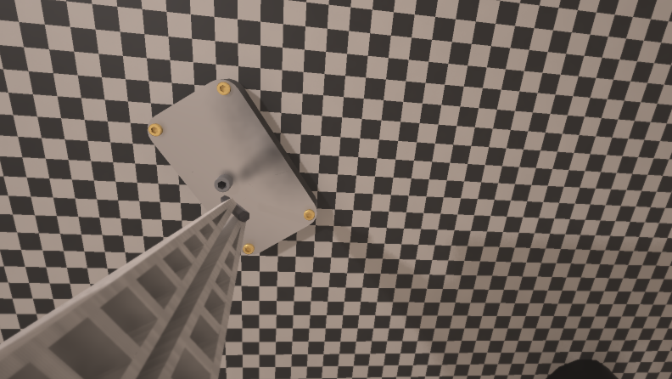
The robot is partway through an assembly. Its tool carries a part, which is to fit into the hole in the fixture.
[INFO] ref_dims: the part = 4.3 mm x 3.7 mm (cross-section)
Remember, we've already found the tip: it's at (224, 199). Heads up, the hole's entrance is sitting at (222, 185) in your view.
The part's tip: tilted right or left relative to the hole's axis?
left
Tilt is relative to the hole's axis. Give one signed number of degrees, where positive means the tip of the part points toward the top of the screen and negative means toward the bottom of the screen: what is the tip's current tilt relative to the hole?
-12
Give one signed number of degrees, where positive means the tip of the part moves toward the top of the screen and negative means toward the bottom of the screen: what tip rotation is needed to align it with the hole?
12
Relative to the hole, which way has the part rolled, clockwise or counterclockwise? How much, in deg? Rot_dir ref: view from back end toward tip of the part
Can't tell exactly from this view: somewhere between 26° clockwise and 3° counterclockwise. I'd look again from closer, or from another side.
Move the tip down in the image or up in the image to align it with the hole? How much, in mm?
up, 3 mm
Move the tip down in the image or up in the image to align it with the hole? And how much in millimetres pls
up, 3 mm
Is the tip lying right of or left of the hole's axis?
right
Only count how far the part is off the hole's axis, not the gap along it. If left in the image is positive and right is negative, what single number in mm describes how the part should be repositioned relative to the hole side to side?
+4 mm
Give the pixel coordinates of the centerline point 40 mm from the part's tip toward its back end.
(242, 215)
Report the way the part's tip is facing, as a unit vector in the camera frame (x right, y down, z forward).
[-0.50, -0.05, 0.86]
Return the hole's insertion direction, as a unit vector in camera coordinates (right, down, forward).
[-0.09, -0.29, 0.95]
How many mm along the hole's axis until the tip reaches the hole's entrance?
11 mm
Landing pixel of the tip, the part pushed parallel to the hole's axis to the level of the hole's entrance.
(231, 190)
